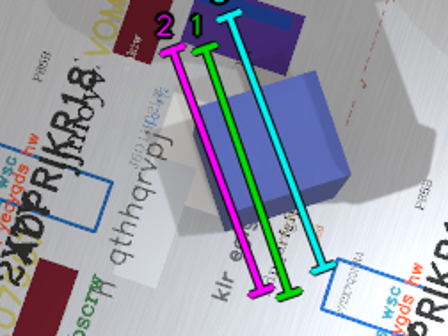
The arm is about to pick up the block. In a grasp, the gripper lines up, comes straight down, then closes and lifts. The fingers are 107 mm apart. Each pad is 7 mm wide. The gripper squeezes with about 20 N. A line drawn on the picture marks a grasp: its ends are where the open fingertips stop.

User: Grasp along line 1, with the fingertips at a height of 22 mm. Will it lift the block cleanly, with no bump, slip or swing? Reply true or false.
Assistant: true
